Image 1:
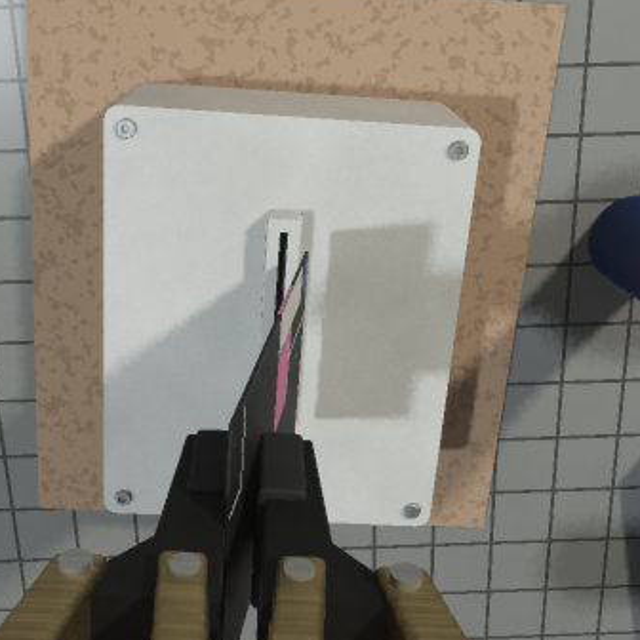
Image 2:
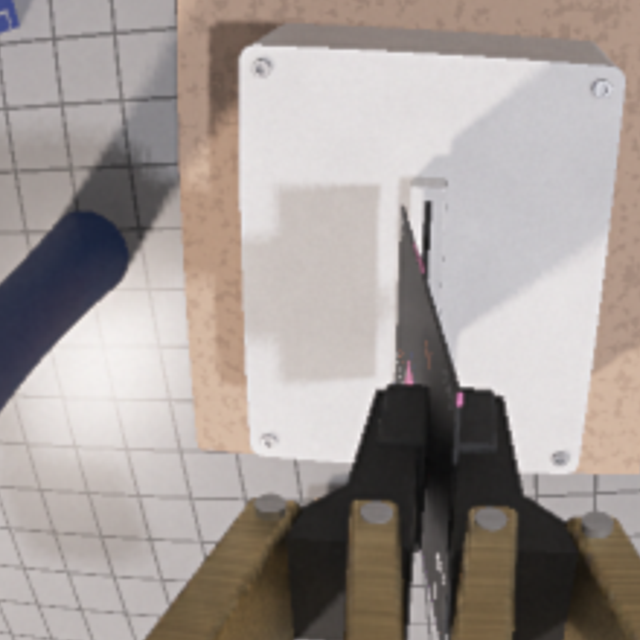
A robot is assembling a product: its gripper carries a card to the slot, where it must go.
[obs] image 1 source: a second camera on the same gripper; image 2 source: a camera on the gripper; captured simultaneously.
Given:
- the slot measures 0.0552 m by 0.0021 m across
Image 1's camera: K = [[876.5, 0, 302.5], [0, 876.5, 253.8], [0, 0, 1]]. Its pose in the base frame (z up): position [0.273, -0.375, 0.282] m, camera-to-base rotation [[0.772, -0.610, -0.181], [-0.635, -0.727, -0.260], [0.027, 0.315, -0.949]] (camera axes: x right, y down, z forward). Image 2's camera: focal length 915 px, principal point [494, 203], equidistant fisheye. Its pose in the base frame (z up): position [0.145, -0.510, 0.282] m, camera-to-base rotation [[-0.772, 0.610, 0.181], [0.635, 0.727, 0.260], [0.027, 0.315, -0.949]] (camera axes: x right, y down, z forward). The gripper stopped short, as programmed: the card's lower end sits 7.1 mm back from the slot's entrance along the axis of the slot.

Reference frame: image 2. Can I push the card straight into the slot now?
No. Swing the card's back end 9° left, pivoting on its tip. Move the card 6 mm right and 1 mm away from the camera. Then slide it straight in.
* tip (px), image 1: [299, 353]
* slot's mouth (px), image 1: [277, 334]
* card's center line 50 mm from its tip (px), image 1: [263, 458]
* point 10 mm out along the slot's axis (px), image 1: [277, 351]
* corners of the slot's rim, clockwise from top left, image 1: [279, 233], [288, 233], [274, 429], [266, 428]
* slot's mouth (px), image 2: [422, 305]
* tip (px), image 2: [398, 310]
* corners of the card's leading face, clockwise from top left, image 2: [400, 209], [404, 209], [397, 401], [394, 401]
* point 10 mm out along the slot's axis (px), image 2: [421, 322]
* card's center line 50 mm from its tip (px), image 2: [423, 419]
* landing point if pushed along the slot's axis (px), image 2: [400, 298]
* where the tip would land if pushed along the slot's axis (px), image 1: [298, 341]
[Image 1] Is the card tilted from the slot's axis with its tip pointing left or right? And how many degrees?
right, 9°
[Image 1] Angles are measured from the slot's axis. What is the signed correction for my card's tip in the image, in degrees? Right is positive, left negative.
-9°
